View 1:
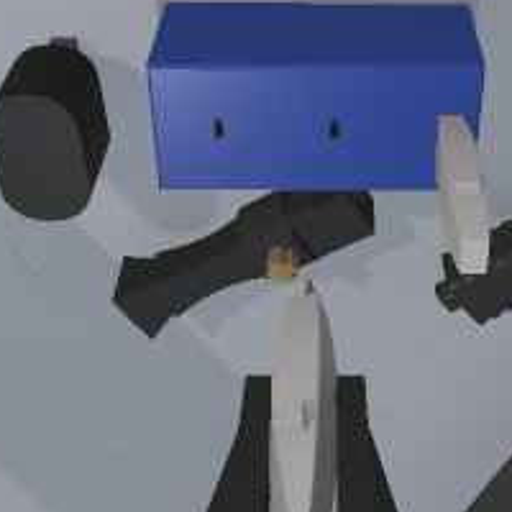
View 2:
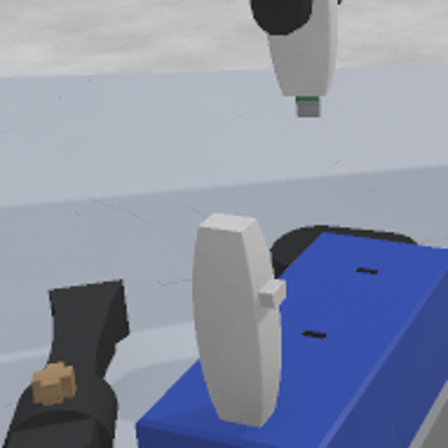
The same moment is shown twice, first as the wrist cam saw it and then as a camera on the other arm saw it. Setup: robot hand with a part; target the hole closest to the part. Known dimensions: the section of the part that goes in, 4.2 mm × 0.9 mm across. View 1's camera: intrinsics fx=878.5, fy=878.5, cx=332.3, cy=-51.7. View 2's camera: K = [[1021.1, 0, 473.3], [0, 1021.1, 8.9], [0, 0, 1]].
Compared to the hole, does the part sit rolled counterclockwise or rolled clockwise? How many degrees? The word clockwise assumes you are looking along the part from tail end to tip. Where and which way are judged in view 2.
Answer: Can't tell exactly from this view: somewhere between 12° clockwise and 19° counterclockwise. I'd look again from closer, or from another side.
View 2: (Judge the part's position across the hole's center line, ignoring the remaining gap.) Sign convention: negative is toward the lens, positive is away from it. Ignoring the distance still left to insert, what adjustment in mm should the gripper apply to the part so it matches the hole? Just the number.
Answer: -3
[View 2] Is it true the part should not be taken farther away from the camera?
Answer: Yes
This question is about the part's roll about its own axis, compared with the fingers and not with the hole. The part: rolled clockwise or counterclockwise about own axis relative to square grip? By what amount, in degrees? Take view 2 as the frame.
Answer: Hard to tell from this view: somewhere between 5° clockwise and 26° counterclockwise. A closer look or another angle would help.
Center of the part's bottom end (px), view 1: (311, 287)
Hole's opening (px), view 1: (334, 129)
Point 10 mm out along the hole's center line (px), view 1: (334, 162)
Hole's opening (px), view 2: (314, 334)
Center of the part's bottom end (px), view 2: (308, 116)
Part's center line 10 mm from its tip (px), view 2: (305, 61)
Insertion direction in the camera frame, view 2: [0.03, 0.96, 0.26]
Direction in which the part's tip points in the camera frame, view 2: [0.02, 0.97, 0.24]
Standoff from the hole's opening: 4.0 cm
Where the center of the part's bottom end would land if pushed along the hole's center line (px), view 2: (324, 322)
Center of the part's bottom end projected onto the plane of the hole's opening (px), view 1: (314, 128)
